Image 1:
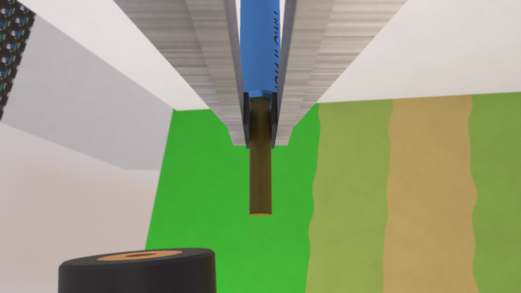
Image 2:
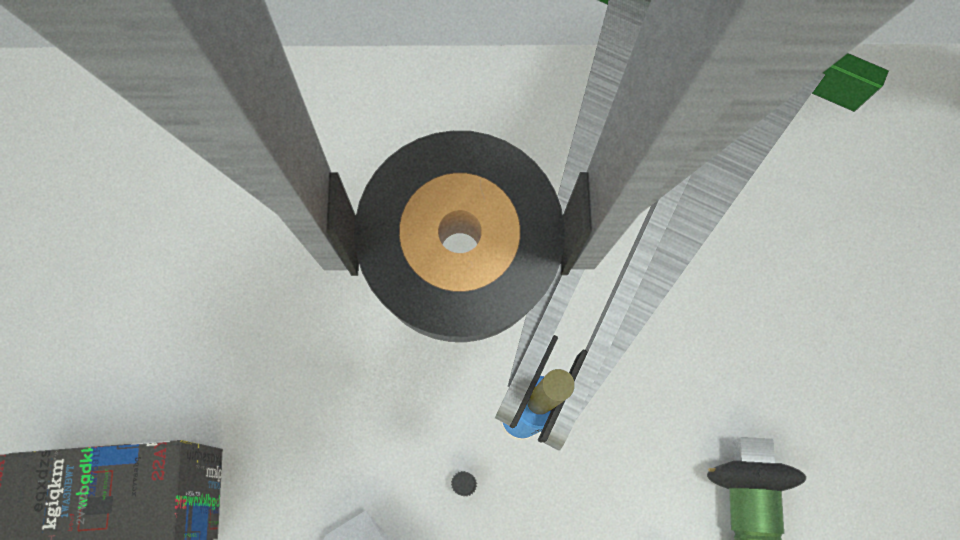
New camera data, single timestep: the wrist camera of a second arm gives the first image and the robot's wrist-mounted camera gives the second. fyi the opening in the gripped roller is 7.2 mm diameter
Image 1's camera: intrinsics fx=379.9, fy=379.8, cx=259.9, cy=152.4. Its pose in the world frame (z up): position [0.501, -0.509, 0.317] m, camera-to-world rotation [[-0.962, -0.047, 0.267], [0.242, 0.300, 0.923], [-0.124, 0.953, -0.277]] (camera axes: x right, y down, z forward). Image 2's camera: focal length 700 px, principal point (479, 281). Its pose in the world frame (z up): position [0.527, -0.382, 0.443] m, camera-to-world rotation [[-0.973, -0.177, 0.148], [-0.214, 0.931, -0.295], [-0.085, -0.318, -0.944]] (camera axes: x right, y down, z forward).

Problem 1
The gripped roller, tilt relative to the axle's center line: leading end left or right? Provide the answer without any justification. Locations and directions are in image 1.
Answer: Left
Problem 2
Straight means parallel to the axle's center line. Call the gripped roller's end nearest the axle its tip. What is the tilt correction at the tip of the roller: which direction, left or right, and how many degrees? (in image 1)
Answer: Right, 4°
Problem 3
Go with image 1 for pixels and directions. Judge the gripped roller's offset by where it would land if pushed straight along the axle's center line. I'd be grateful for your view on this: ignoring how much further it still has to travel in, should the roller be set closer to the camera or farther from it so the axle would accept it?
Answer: farther
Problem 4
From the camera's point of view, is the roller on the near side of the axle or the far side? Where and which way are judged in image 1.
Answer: The near side.
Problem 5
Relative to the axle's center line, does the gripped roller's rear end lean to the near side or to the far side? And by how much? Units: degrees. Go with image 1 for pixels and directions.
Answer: 6 deg to the far side
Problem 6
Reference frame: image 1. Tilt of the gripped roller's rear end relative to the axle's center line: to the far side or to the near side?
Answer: Far side
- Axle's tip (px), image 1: (260, 215)
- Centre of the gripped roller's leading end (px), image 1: (141, 255)
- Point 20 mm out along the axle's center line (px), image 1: (260, 291)
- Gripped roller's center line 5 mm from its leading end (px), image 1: (141, 276)
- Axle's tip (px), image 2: (558, 384)
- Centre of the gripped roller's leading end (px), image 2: (460, 251)
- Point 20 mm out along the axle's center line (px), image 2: (574, 370)
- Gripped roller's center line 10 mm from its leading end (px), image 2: (459, 241)
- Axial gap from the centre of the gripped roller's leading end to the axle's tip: 10.8 mm
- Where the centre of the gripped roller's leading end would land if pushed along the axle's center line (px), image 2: (460, 267)
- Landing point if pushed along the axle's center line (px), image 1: (145, 209)
